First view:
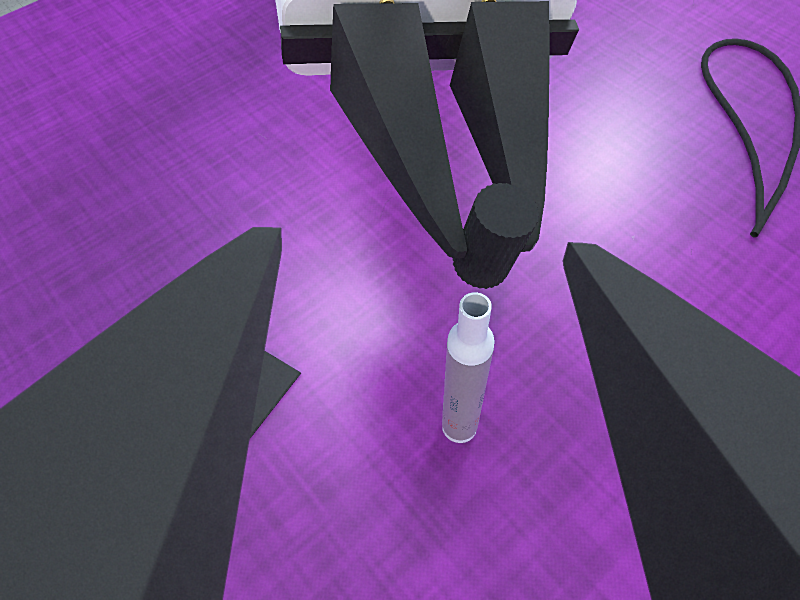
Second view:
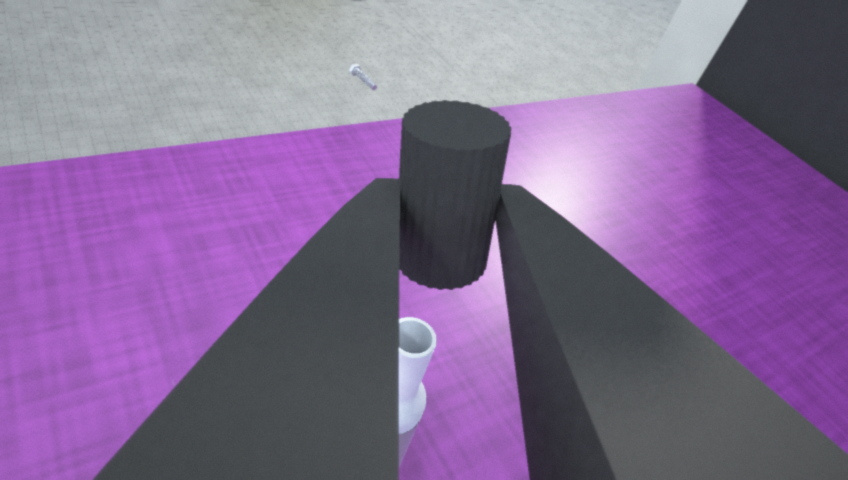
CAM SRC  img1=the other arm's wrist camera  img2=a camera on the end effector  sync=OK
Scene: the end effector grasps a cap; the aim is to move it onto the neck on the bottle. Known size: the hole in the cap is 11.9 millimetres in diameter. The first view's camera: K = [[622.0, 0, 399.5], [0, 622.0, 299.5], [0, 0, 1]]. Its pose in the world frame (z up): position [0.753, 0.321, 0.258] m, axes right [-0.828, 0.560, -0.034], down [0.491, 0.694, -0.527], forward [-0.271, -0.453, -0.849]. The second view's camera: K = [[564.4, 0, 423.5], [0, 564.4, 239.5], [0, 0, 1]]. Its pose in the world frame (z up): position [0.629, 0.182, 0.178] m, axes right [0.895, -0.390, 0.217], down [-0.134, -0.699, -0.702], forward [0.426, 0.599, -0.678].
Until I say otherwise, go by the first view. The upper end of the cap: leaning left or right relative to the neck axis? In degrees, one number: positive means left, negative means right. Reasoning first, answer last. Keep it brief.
Leading end at [480, 263]
20 mm back along its center line: [498, 226]
If it were straight, that would be at [486, 221]
The difference has a component of 12.8 px right
At about 3.68 px/mm, that's 12.8 / 3.68 = 3.5 mm
Its upper end leans asin(3.5 / 20) = 10° that way, so its leading end points left
Final answer: -10
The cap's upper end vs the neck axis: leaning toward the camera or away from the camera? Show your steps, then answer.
Leading end at [480, 263]
20 mm back along its center line: [498, 226]
If it were straight, that would be at [486, 221]
The difference has a component of 2.9 px toward the camera
At about 2.86 px/mm, that's 2.9 / 2.86 = 1.0 mm
Its upper end leans asin(1.0 / 20) = 3° that way, so its leading end points away from the camera
Final answer: Toward
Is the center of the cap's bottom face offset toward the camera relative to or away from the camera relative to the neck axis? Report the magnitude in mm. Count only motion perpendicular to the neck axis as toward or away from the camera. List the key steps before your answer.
The first view: leading end at [480, 263], neck at [475, 305]
The second view: leading end at [440, 258], neck at [412, 336]
Let g be the gap along the axis, d the offset away from the first view's camera, and s the offset to the right in the first view
s ≈ -0.1 mm
In the first view it looks 12.9 mm out along the axis: 0.52 g + 0.85 d = 12.9
In the second view it looks 15.4 mm out along the axis: 0.61 g - 0.79 d + 0.08 s = 15.4
Solving: g = 25.1 mm, d = -0.2 mm
Final answer: Toward, 0.2 mm
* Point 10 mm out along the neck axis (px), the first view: [477, 289]
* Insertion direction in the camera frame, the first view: [0.03, 0.53, 0.85]
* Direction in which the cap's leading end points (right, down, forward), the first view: [-0.13, 0.45, 0.88]
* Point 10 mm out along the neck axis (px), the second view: [422, 308]
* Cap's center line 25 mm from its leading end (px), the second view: [454, 139]
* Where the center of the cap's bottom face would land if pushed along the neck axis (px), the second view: [413, 336]
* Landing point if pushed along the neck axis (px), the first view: [475, 306]
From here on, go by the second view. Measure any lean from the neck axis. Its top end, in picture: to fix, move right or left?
right
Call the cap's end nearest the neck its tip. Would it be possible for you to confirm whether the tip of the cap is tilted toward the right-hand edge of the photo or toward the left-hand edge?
It is tilted toward the right-hand edge.
